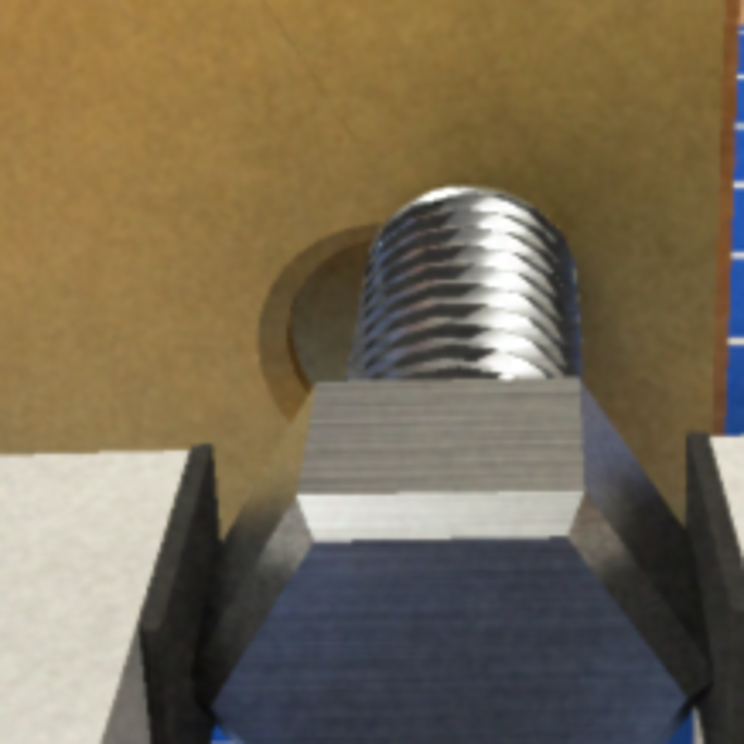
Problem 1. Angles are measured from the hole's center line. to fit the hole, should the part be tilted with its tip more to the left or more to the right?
right
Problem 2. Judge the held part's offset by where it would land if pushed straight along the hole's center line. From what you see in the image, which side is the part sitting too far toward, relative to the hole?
The right
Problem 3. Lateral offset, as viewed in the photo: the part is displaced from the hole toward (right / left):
Right
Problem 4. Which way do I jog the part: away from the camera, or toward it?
away
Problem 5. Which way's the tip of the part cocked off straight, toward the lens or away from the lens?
Toward
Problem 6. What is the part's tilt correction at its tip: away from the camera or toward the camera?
The tip needs 5° away from the camera.
